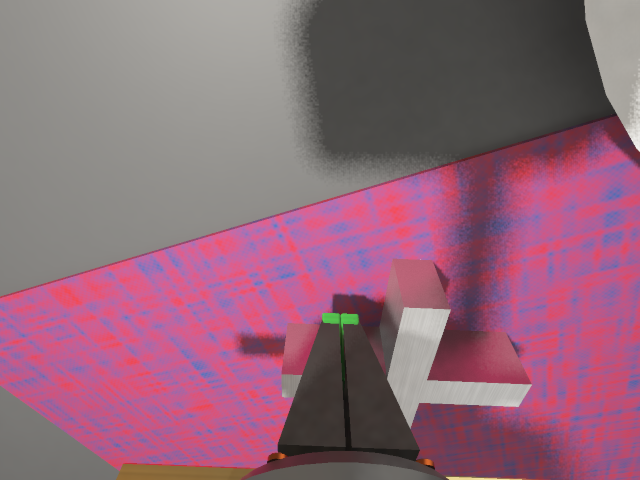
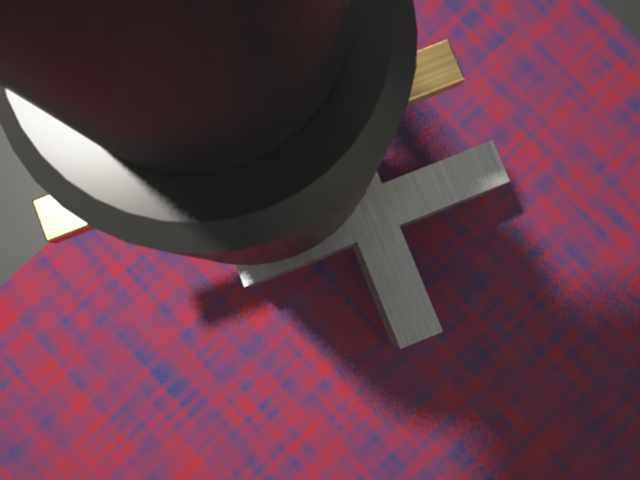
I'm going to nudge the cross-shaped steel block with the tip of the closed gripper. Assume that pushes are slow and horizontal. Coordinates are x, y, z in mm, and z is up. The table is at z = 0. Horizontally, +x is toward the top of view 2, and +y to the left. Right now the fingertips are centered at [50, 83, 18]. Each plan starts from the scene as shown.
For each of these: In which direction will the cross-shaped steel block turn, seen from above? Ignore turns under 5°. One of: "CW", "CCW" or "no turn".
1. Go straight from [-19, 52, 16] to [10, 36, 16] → CCW
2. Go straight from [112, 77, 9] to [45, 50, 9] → no turn
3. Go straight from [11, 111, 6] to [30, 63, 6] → no turn
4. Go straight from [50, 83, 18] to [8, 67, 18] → CCW
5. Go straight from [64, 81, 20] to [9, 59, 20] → CCW
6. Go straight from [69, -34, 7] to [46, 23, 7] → no turn
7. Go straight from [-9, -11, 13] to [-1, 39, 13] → CW
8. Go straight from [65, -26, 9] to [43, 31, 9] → no turn
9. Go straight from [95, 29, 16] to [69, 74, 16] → CCW
